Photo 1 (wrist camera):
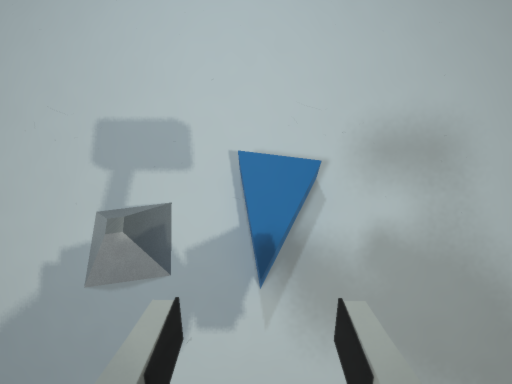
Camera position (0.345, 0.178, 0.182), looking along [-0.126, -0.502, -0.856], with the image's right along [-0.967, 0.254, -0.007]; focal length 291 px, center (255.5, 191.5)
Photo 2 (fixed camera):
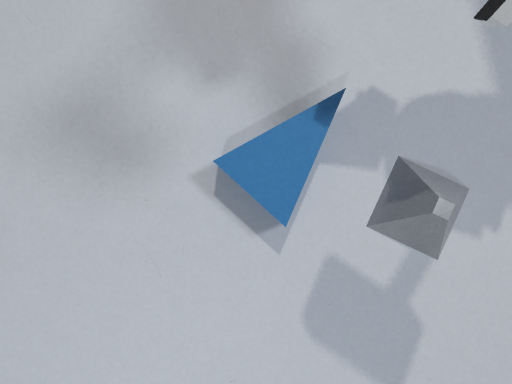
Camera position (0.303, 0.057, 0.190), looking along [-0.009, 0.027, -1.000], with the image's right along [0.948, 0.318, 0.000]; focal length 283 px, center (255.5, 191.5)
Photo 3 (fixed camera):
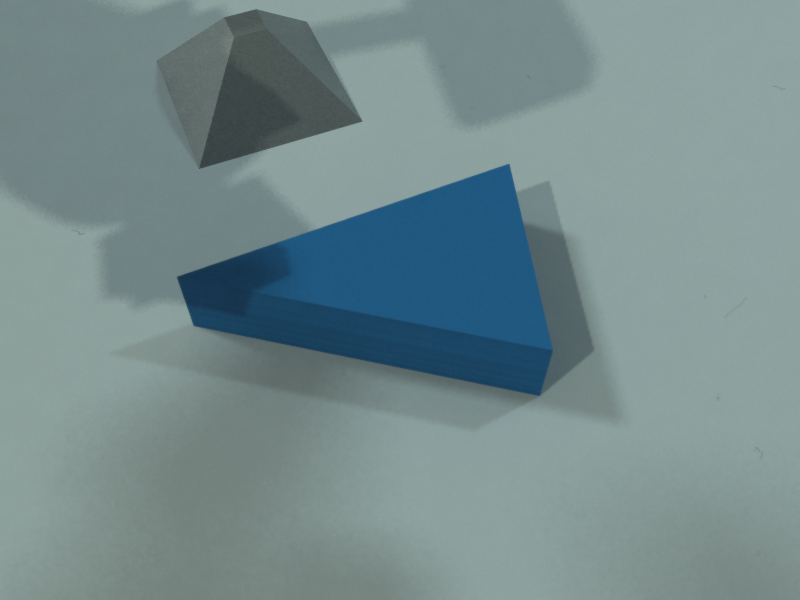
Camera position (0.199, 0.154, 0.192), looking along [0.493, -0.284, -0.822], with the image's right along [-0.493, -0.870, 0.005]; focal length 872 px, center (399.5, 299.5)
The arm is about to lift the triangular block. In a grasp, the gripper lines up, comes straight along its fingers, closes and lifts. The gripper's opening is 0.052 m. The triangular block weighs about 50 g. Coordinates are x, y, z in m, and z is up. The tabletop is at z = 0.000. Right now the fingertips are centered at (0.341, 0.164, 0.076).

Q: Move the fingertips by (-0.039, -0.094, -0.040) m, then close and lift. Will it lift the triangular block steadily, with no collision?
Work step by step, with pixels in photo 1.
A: Open fingertips: (237, 155) and (319, 155)
Their height above the table: 0.036 m
Way in: clear.
Between the pads: nothing. They close 0.009 m to the side of it.
Answer: No.
